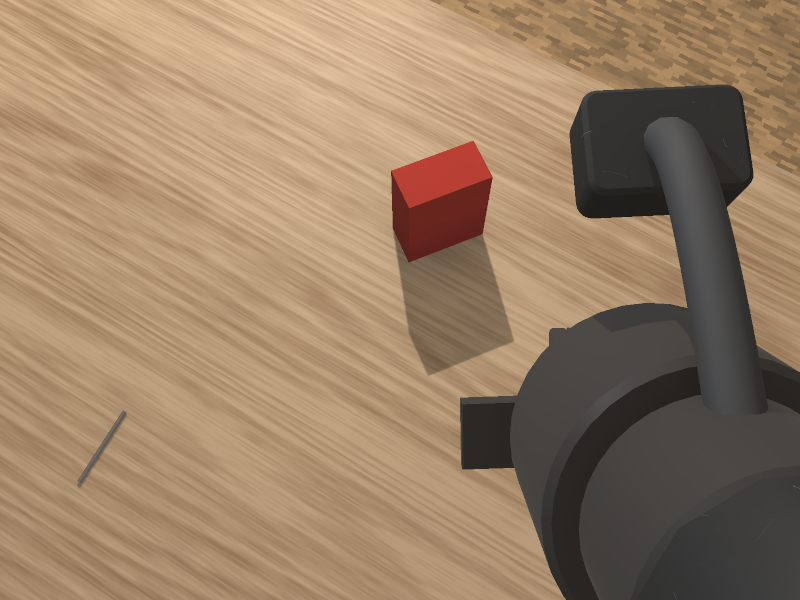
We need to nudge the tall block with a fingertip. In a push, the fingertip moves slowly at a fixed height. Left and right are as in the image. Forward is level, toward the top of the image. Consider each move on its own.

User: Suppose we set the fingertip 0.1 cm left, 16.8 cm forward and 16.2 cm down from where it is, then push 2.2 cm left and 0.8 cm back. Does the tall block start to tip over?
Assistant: No

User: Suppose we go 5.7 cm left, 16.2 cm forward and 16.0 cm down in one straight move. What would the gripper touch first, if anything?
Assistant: The tall block

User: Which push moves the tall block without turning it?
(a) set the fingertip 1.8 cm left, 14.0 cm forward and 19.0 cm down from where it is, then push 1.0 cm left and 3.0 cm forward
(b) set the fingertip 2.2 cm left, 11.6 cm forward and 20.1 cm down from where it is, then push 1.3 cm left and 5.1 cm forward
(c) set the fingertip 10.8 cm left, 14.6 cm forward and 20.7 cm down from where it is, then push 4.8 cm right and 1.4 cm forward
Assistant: (c)
